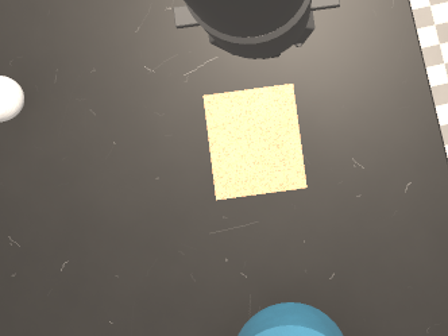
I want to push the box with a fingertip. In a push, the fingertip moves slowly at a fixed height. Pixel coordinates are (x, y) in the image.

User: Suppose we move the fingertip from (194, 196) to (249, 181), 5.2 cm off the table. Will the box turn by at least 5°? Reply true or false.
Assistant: true
